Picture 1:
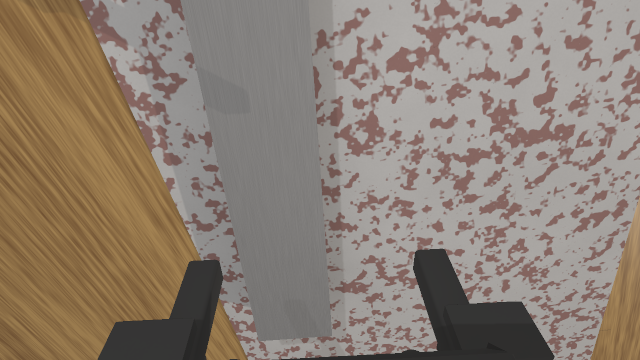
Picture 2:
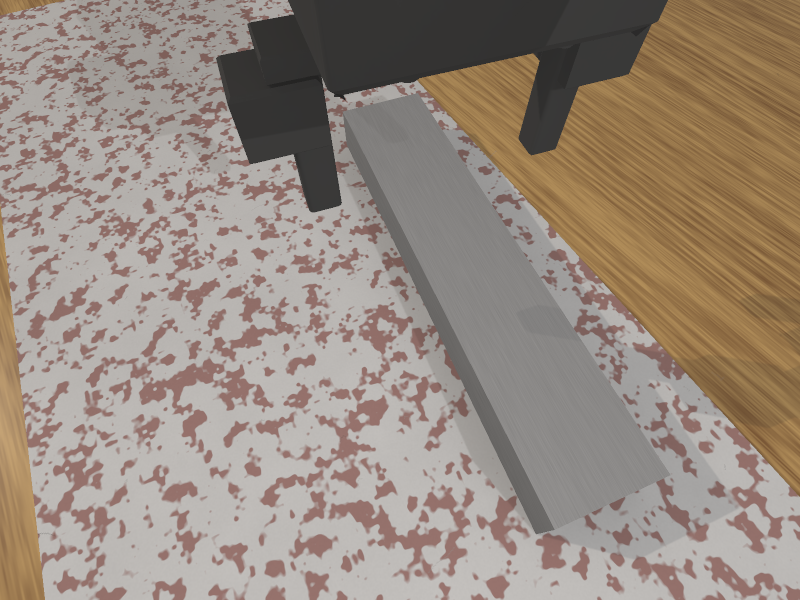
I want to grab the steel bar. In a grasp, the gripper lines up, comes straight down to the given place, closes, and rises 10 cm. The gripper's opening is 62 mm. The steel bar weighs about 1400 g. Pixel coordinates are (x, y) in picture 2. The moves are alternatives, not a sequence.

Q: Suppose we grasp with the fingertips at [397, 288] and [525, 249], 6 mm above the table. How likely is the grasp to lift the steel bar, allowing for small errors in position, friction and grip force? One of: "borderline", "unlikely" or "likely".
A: likely

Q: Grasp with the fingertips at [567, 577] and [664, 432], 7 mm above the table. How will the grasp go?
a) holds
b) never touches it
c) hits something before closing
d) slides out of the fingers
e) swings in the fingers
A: d

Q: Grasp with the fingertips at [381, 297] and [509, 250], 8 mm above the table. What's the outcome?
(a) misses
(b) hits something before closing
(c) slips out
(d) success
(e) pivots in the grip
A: d
